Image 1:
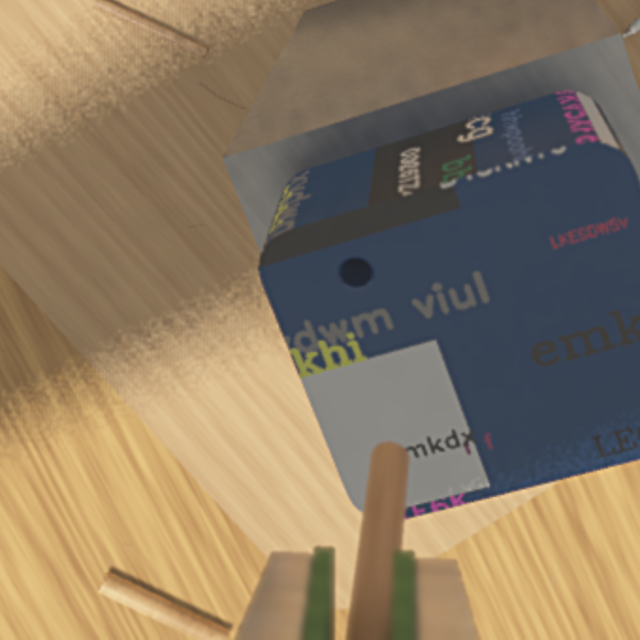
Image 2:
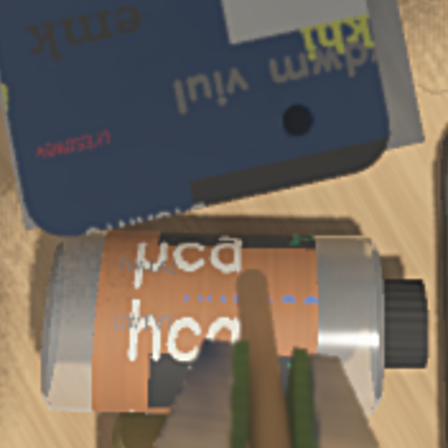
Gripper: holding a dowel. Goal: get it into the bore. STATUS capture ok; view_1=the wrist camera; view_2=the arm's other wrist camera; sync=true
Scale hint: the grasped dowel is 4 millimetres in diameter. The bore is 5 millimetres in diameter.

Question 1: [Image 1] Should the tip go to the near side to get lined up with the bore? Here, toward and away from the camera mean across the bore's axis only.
no

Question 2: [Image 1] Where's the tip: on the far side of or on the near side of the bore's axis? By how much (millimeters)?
5 mm to the near side

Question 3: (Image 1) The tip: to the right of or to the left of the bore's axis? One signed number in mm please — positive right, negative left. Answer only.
6

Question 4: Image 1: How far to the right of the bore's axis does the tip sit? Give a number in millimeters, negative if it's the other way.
6
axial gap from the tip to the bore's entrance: 42 mm
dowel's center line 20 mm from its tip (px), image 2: (262, 378)
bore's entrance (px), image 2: (297, 121)
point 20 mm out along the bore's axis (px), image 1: (343, 357)
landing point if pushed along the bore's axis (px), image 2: (250, 146)
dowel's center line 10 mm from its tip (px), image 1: (380, 542)
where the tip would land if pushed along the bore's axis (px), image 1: (400, 247)
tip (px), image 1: (390, 458)
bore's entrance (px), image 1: (355, 274)
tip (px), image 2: (251, 285)
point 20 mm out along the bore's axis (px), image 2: (303, 175)

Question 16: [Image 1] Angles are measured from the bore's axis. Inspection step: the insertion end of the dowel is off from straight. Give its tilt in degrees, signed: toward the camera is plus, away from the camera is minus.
2.1°

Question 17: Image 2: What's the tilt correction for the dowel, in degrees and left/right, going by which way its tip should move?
3.1° right
